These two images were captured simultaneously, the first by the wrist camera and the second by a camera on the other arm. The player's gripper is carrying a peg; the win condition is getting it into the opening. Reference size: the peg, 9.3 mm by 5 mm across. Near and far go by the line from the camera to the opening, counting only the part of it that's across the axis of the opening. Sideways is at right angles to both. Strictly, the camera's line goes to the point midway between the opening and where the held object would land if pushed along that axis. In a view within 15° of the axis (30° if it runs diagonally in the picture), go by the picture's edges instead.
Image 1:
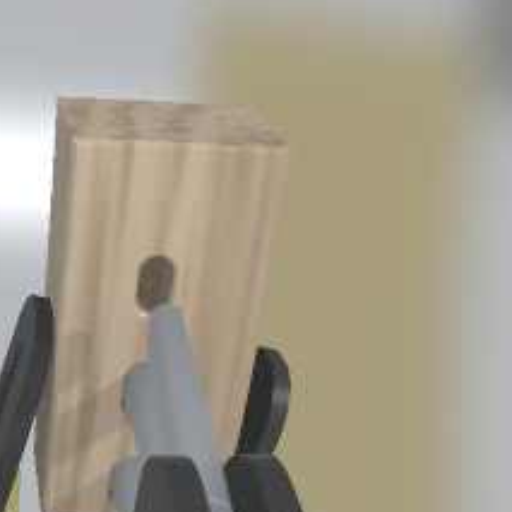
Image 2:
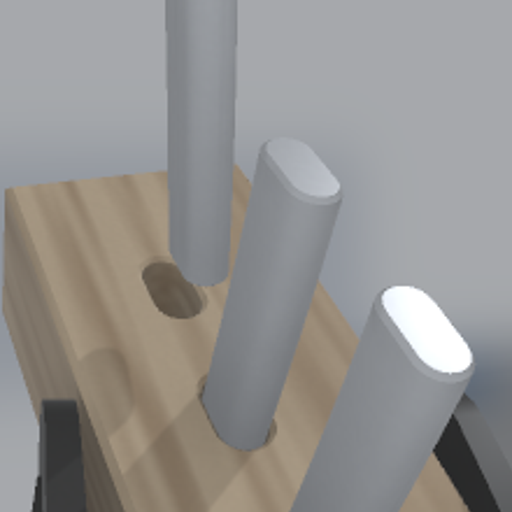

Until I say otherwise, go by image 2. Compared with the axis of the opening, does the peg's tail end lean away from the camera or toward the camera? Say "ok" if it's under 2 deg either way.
ok
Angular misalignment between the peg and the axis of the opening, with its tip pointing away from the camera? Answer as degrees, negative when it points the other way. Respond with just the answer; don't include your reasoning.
-1.3
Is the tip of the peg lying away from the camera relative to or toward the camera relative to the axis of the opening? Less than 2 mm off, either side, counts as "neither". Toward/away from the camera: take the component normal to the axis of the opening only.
toward
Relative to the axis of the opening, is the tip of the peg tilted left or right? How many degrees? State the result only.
right, 7.7 deg
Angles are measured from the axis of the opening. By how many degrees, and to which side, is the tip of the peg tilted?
7.7° to the right
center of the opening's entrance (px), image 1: (155, 287)
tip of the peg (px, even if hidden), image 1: (164, 330)
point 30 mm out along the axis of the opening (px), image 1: (198, 396)
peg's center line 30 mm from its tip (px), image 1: (186, 435)
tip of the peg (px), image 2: (197, 262)
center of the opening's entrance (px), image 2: (172, 286)
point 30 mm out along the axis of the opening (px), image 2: (211, 50)
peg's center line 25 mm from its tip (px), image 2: (200, 46)
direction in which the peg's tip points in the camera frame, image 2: [0.09, 0.81, 0.58]
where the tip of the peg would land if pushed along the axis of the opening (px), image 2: (188, 307)
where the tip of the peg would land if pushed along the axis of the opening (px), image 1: (156, 309)
